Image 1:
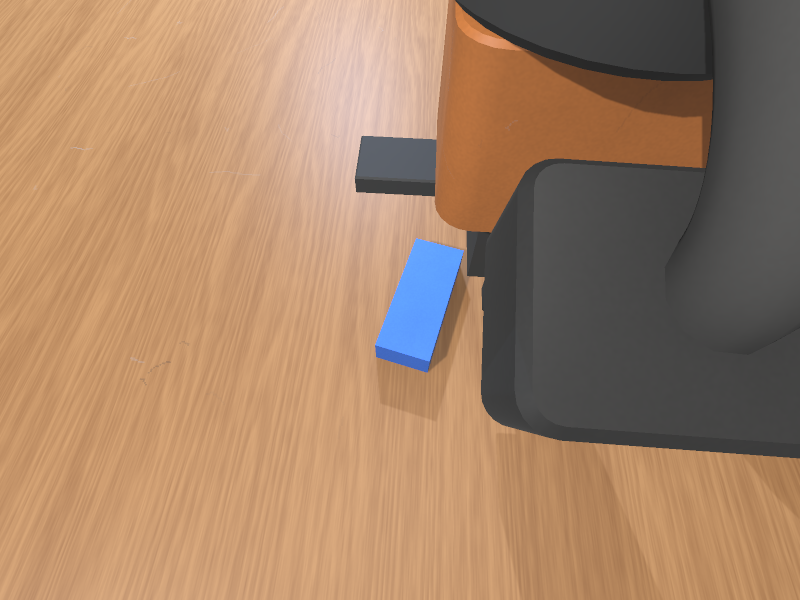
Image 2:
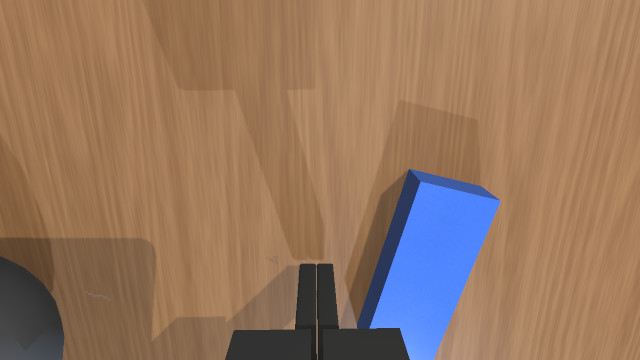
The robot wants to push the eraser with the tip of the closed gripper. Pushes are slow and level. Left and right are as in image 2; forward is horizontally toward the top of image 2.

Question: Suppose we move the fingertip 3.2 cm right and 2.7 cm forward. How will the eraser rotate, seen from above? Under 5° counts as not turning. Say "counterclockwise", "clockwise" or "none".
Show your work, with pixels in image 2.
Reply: The push goes from [316, 278] to [434, 191].
In image 2, it goes mostly right.
The center of mass is at [420, 270].
The push's line passes above the center of mass.
Pushing right, above the center of mass, turns it clockwise.
Answer: clockwise
